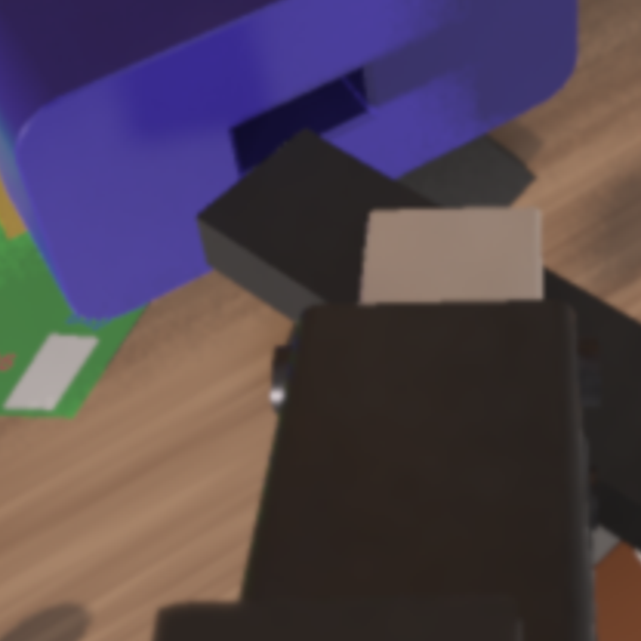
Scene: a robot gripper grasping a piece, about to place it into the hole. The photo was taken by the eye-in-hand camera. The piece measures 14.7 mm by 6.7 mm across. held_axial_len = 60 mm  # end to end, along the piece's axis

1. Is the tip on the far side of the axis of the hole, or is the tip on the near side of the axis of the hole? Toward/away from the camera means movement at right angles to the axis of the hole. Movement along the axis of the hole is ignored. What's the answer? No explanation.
near side

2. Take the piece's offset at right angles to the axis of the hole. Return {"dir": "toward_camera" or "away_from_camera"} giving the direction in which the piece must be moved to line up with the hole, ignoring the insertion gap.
{"dir": "away_from_camera"}
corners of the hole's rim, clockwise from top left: (235, 130), (366, 69), (372, 115), (245, 177)

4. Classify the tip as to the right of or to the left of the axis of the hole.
left
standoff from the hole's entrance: 5.8 mm

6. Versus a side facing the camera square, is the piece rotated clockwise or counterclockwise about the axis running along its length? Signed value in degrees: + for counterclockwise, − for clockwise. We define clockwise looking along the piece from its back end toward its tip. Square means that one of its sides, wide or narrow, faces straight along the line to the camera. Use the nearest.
-30
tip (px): (249, 190)
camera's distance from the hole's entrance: 15.9 cm

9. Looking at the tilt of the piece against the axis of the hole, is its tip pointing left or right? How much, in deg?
18° left

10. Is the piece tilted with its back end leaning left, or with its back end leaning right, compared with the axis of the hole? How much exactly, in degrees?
18° right
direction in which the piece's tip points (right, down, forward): [-0.79, -0.38, 0.48]
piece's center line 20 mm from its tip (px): (403, 286)
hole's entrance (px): (306, 123)
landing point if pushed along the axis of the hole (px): (223, 154)
